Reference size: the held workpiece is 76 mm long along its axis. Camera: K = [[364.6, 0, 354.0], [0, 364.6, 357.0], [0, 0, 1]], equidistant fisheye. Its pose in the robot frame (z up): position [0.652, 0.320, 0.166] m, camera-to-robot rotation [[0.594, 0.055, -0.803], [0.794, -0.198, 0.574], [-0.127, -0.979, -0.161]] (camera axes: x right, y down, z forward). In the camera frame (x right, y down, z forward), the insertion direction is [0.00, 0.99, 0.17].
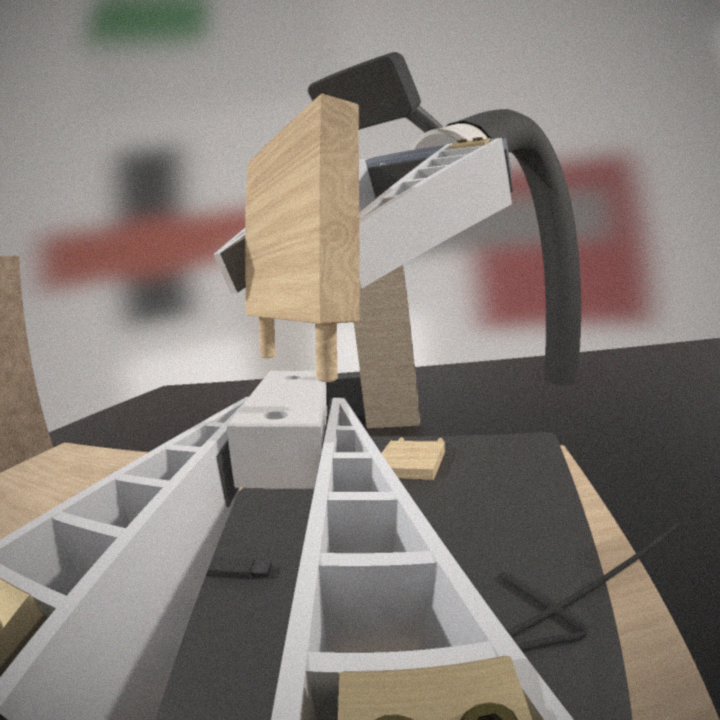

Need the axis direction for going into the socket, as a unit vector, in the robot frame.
[-0.08, -0.09, -0.99]
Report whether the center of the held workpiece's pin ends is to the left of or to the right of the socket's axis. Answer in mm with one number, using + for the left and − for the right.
-2.5
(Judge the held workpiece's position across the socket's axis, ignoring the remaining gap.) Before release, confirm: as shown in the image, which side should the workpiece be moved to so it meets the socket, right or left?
Left
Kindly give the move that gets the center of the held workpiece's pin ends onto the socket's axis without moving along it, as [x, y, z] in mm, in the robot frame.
[0.4, -3.0, 0.2]
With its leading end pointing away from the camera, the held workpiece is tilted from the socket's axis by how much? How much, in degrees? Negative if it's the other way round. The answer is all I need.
0.0
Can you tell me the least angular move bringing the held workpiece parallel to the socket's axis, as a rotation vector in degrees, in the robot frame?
[0, 0, 0]
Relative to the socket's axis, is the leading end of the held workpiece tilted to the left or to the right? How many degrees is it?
0.0 degrees
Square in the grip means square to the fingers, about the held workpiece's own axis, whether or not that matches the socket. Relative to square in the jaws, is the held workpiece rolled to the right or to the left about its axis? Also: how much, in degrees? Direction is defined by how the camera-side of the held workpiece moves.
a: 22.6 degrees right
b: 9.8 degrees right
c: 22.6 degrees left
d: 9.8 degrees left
c
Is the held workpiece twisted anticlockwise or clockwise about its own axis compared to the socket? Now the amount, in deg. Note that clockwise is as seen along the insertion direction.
30.9 degrees anticlockwise
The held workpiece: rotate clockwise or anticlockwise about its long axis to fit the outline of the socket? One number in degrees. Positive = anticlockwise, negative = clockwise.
-30.9
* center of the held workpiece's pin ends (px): [292, 366]
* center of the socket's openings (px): [285, 393]
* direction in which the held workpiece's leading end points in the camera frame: [0.00, 0.99, 0.17]
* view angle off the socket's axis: 74.8 degrees
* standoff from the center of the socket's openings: 8.1 mm
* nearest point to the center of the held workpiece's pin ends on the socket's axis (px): [284, 368]
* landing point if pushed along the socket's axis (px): [293, 391]
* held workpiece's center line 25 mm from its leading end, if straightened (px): [290, 287]
